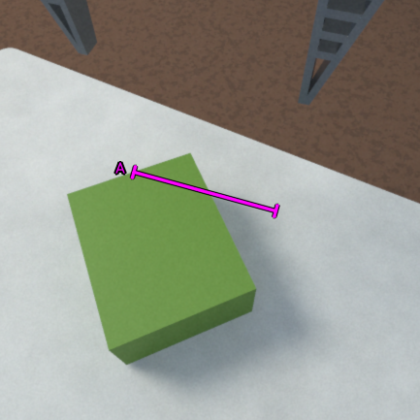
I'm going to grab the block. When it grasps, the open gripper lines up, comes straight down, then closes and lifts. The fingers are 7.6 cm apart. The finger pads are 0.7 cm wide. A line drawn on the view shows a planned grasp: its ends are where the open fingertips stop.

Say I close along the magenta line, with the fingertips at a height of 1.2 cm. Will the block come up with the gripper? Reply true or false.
false
